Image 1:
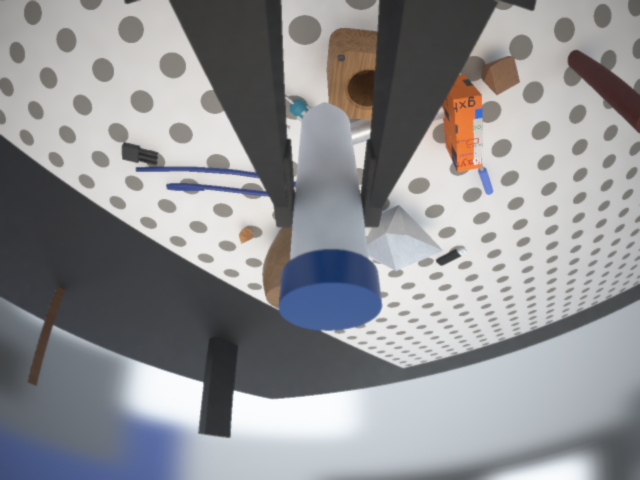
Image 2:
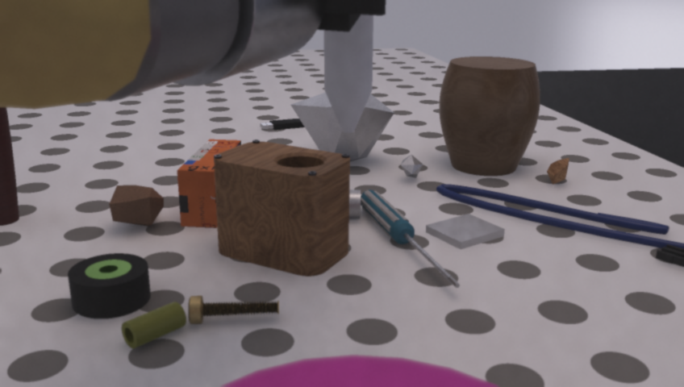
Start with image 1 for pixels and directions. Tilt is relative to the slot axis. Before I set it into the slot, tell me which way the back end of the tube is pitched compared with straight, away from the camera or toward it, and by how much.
Toward the camera by 2°
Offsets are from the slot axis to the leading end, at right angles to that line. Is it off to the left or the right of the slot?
left
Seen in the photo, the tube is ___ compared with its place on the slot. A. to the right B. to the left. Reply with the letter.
B
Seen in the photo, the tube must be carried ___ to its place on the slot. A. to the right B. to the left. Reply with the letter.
A
